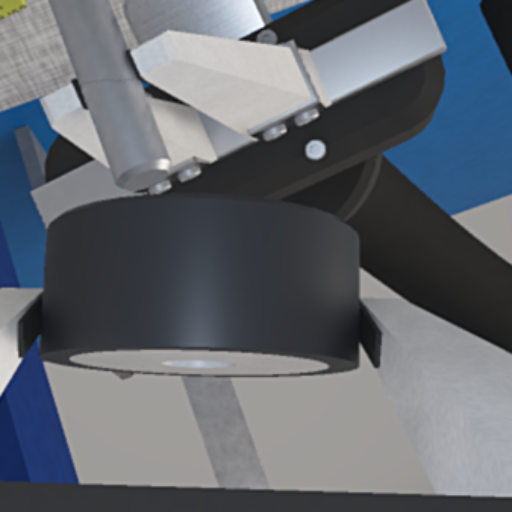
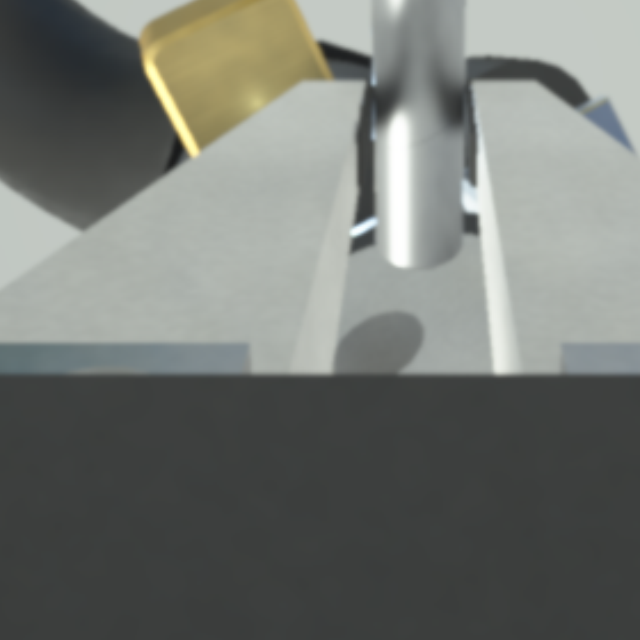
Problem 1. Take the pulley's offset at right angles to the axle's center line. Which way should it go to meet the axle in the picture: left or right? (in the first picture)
Left

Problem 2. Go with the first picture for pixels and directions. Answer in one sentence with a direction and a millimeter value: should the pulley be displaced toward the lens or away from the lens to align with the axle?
It should be displaced 1 mm toward the lens.

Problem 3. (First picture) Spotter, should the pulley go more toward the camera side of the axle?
Yes

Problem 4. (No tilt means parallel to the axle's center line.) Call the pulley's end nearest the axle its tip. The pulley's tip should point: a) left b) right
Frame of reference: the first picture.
a

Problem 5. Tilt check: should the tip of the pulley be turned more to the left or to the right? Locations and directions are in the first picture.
left

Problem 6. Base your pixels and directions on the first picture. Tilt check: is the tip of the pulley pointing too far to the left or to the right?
right
